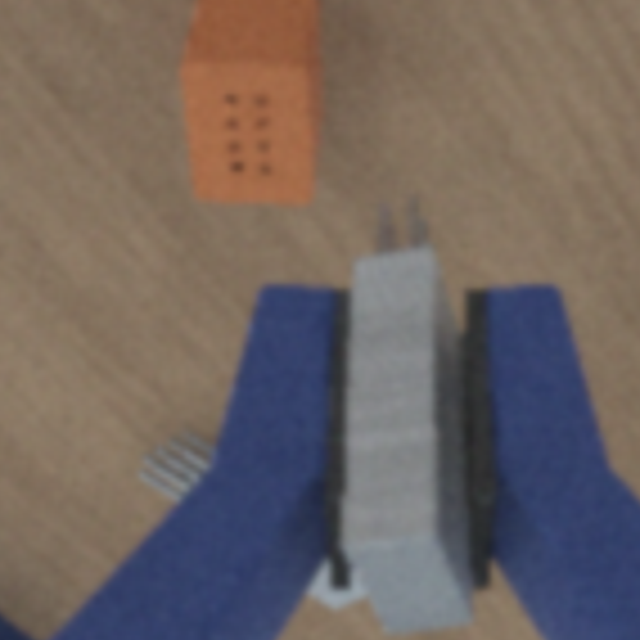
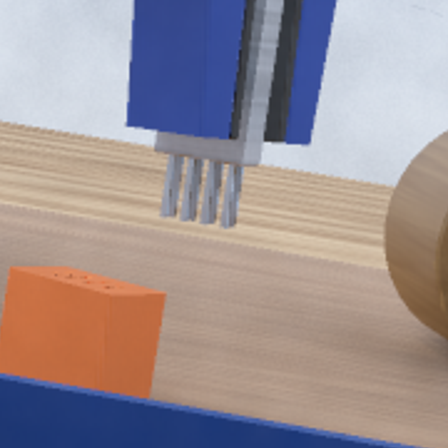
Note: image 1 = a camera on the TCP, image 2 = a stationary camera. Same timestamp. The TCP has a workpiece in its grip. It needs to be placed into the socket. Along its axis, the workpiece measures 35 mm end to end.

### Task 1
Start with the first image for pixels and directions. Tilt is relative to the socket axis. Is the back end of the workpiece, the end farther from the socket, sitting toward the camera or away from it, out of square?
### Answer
Toward the camera

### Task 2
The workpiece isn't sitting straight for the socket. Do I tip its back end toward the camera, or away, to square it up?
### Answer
Away

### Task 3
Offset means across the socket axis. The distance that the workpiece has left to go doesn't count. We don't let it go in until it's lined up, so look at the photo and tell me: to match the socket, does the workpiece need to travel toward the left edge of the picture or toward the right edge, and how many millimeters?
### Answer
Toward the left edge, 14.4 mm

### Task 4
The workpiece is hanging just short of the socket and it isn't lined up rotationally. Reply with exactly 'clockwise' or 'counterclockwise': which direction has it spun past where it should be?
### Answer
counterclockwise

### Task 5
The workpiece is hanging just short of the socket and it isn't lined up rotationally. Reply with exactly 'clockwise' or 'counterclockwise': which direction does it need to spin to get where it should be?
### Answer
clockwise

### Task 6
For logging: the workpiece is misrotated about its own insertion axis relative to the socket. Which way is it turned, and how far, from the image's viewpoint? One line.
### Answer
counterclockwise 15 degrees

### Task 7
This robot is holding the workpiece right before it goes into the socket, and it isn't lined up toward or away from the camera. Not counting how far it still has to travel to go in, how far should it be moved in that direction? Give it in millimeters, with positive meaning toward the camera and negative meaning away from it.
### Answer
+2.6 mm

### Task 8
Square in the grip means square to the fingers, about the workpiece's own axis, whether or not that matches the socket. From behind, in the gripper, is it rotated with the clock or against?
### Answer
against

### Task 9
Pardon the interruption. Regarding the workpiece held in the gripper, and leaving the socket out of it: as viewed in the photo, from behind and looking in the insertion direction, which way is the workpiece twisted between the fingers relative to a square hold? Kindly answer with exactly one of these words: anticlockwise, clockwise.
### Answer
anticlockwise
